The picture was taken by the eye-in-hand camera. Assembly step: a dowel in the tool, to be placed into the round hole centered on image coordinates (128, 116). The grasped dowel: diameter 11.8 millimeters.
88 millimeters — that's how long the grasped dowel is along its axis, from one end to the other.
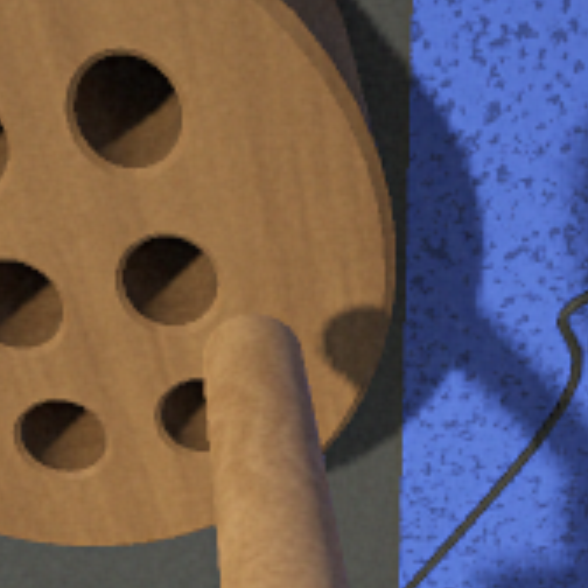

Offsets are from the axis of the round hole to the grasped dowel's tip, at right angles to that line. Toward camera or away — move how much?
12.9 mm toward the camera.

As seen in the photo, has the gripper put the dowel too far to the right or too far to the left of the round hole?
It has put it too far to the right.

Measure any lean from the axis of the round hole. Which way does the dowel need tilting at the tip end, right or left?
Right

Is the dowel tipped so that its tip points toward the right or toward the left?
Its tip points toward the left.
